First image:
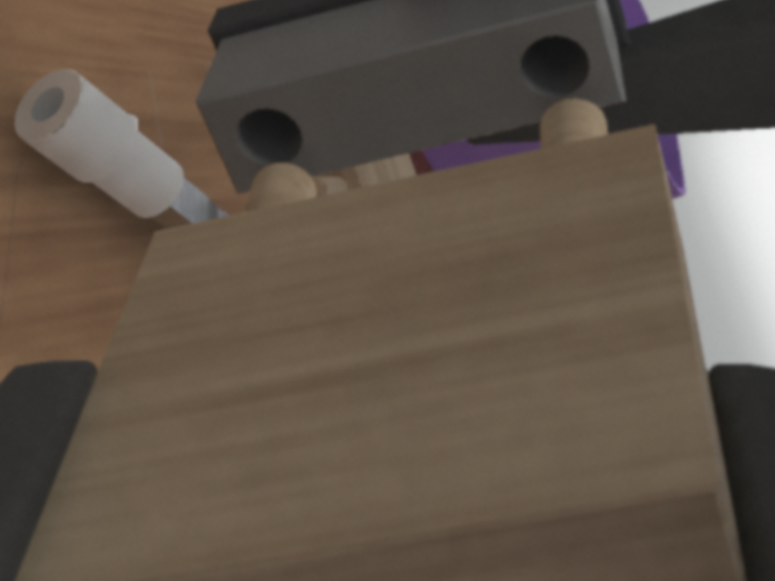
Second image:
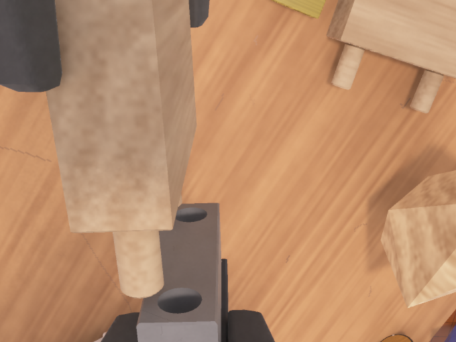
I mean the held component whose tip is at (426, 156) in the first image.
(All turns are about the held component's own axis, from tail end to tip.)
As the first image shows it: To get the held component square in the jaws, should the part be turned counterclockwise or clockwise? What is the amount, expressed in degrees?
clockwise, 15°

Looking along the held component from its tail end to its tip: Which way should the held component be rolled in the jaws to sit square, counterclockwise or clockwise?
clockwise

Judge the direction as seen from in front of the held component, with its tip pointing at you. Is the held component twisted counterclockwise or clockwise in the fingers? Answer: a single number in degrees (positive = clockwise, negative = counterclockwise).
15

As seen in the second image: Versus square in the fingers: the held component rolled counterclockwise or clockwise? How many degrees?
counterclockwise, 15°

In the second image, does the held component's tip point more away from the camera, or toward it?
away
